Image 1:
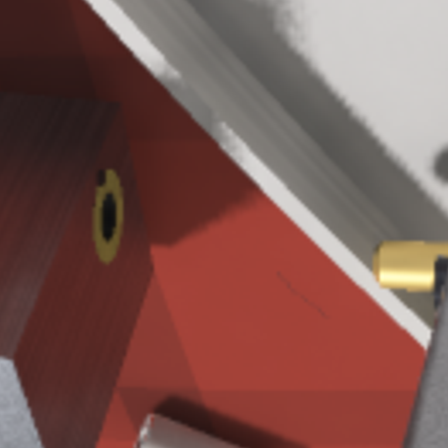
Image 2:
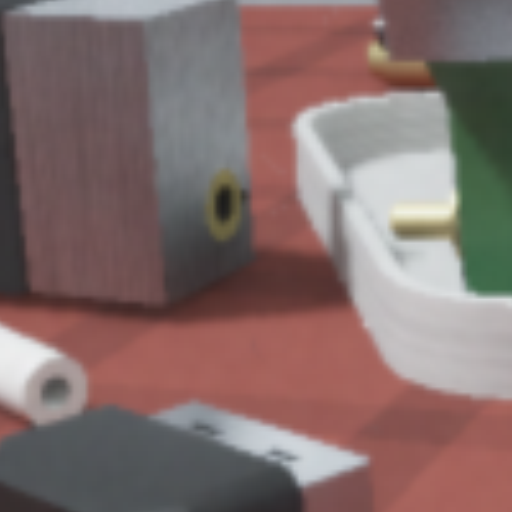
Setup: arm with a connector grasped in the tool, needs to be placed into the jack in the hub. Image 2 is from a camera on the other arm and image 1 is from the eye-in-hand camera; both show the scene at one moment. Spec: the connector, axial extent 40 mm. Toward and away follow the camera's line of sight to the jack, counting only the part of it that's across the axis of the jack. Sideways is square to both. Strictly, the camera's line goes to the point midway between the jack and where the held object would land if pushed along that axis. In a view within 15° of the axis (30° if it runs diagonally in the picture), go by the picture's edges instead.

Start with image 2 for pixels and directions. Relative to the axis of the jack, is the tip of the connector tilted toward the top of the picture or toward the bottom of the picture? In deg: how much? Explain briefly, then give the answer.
Tip at [394, 221]
10 mm back along its center line: [458, 221]
If it were straight, that would be at [457, 226]
The difference has a component of 4.9 px toward the top of the picture
At about 7.06 px/mm, that's 4.9 / 7.06 = 0.7 mm
Its tail end leans asin(0.7 / 10) = 4° that way, so its tip points toward the bottom of the picture
=> 4 degrees down
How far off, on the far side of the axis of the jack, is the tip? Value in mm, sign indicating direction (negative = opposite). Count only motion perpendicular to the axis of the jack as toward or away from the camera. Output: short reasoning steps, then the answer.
Image 2: tip at [394, 221], jack at [224, 204]
Image 1: tip at [376, 263], jack at [108, 216]
Let g be the gap along the axis, d the offset away from image 2's camera, and s the offset downward in image 2
s ≈ 0.4 mm
In image 2 it looks 24.6 mm out along the axis: 0.87 g + 0.5 d = 24.6
In image 1 it looks 3.3 mm across the axis (down is positive): -0.89 d - 0.46 s = 3.3
Solving: g = 30.5 mm, d = -3.9 mm
=> -3.9
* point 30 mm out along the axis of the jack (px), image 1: [369, 235]
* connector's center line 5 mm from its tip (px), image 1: [420, 265]
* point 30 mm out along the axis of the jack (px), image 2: [402, 218]
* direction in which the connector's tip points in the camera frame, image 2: [-0.92, -0.05, 0.38]
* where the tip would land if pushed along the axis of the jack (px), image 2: [211, 206]
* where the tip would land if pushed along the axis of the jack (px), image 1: [112, 244]
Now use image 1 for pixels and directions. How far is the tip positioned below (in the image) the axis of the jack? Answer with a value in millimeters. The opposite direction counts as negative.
3.2
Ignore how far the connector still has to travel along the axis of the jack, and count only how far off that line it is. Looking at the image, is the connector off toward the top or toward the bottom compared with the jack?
It's off toward the bottom of the image.
